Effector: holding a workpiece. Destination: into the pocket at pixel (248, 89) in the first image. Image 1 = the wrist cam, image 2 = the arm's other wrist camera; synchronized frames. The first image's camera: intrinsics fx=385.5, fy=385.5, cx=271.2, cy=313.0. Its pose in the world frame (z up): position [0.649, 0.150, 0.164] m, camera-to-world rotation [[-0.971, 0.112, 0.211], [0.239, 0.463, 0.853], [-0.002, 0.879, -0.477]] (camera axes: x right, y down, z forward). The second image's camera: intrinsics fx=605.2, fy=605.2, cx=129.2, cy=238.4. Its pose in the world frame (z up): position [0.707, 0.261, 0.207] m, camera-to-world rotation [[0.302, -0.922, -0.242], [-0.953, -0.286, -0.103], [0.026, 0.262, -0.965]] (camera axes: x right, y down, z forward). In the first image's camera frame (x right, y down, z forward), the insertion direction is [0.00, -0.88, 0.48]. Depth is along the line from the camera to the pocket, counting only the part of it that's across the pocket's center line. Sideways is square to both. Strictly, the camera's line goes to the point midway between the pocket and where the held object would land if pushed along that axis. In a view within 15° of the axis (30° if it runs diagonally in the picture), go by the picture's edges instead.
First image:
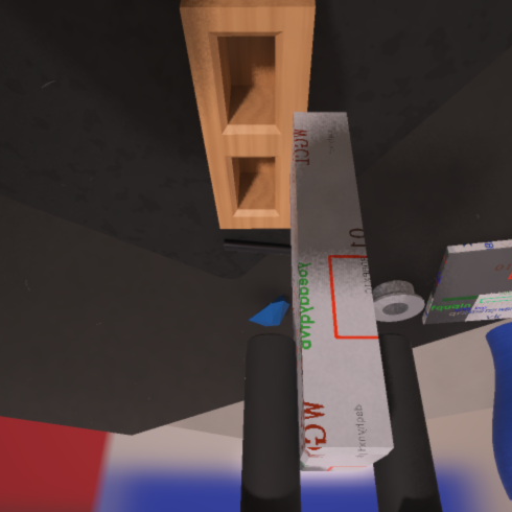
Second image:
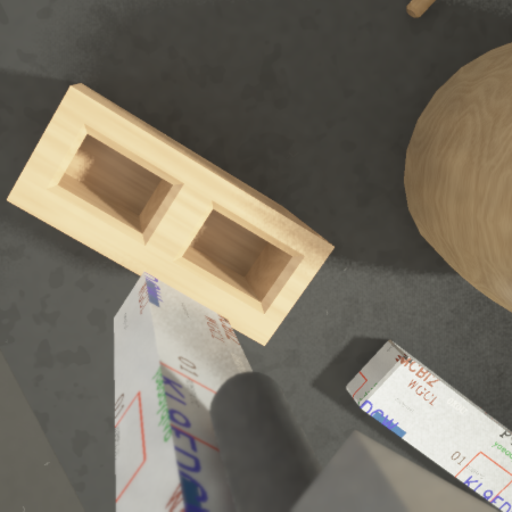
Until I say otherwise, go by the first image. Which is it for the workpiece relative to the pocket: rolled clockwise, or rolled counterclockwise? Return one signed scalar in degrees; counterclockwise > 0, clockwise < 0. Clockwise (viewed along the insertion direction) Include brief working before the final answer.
Across its tip, its midline runs from [294, 148] to [335, 148]
Matched to the pocket, that would run from [294, 148] to [335, 148]
So it's rolled about 0°
Final answer: 0

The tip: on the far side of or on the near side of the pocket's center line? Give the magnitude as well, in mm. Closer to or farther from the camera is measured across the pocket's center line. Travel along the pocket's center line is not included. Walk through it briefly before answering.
The first image: tip at [315, 148], pocket at [248, 89]
The second image: tip at [170, 317], pocket at [238, 258]
Let g be the gap along the axis, d the offset away from the first image's camera, and s the offset to the right in the first image
s ≈ 19.5 mm
In the first image it looks 13.8 mm out along the axis: 0.52 g + 0.84 d - 0.12 s = 13.8
In the second image it looks 2.9 mm out along the axis: 0.35 g - 0.84 d + 0.41 s = 2.9
Solving: g = 12.7 mm, d = 11.4 mm
Final answer: far side, 11.4 mm

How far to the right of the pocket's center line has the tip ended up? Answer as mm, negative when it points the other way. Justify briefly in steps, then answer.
Tip at [315, 148], pocket at [248, 89]
Gap along the axis ≈ 12.7 mm
Pushed straight in, it lands at [313, 121]
Its miss has a component of 63.6 px right
Scale that way ≈ 3.27 px/mm
Offset = 63.6 / 3.27 = 19.4 mm
Final answer: +19.4

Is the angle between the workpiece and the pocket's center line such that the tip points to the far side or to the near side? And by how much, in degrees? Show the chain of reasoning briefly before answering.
Tip at [315, 148]
50 mm back along its center line: [325, 288]
If it were straight, that would be at [325, 289]
The difference has a component of 0.4 px to the near side
At about 2.24 px/mm, that's 0.4 / 2.24 = 0.2 mm
Its rear end leans asin(0.2 / 50) = 0° that way
Final answer: 0°

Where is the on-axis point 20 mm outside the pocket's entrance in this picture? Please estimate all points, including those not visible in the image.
[246, 133]

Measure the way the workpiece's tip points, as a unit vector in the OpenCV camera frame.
[0.00, -0.88, 0.48]

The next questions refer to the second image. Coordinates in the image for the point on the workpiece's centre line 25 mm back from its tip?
[181, 362]

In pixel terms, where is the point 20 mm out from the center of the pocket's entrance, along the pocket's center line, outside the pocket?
[255, 283]

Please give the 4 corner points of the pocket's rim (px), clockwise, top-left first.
[214, 210], [294, 258], [262, 305], [182, 259]

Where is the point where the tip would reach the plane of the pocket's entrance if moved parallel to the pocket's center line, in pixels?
[166, 299]
